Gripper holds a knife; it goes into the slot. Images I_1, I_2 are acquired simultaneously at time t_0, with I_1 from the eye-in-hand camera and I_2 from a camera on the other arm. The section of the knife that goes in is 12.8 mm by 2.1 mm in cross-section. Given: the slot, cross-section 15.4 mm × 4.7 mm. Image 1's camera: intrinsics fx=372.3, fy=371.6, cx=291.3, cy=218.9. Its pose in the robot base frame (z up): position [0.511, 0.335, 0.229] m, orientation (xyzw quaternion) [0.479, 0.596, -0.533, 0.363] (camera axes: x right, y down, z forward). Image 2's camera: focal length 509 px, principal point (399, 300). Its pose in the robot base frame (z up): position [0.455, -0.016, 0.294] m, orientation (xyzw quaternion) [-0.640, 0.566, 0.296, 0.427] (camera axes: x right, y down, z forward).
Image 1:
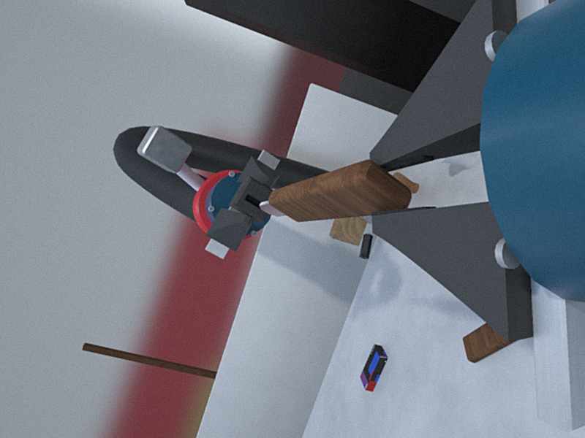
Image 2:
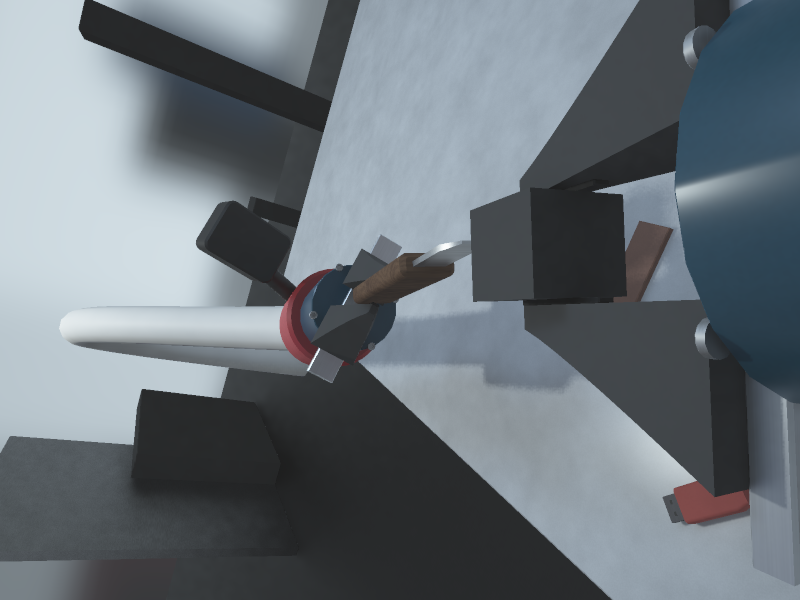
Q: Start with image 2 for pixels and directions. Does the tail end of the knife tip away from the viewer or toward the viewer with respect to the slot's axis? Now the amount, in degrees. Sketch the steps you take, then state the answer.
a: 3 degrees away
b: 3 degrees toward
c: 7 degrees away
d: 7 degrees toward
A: Tip at (468, 242)
50 mm back along its center line: (414, 271)
If it were straight, that would be at (405, 259)
The difference has a component of 5.7 px away from the viewer
At about 2.3 px/mm, that's 5.7 / 2.3 = 2.5 mm
Its tail end leans asin(2.5 / 50) = 3° that way, so its tip points toward the viewer
Answer: a

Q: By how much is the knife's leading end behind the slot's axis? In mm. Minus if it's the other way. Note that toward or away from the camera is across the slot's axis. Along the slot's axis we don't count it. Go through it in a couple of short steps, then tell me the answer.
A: Tip at (468, 242), slot at (509, 247)
Gap along the axis ≈ 26.3 mm
Pushed straight in, it lands at (519, 228)
Its miss has a component of 13.5 px away from the viewer
Scale that way ≈ 3.26 px/mm
Offset = 13.5 / 3.26 = 4.1 mm
Answer: 4.1

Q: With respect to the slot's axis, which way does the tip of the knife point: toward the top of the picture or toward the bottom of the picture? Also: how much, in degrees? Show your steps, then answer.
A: Tip at (468, 242)
50 mm back along its center line: (414, 271)
If it were straight, that would be at (405, 259)
The difference has a component of 14.5 px toward the bottom of the picture
At about 2.52 px/mm, that's 14.5 / 2.52 = 5.8 mm
Its tail end leans asin(5.8 / 50) = 7° that way, so its tip points toward the top of the picture
Answer: up, 7 degrees

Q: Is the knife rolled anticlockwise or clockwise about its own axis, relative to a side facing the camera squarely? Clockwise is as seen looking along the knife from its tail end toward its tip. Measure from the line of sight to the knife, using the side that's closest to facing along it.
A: anticlockwise

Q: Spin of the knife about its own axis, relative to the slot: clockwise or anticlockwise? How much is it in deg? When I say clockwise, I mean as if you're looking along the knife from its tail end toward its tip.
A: 0 degrees

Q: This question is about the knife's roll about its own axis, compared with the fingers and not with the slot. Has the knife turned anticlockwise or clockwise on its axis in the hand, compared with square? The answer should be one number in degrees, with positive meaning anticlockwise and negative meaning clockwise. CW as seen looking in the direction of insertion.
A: -31
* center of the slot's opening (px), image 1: (255, 202)
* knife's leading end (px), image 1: (264, 210)
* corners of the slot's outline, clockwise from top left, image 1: (247, 193), (267, 205), (263, 211), (244, 199)
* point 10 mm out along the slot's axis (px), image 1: (258, 201)
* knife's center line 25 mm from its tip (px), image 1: (280, 207)
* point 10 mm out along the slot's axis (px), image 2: (488, 252)
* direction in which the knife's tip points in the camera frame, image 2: [0.30, -0.13, -0.95]
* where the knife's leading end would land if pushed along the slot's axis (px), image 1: (256, 211)
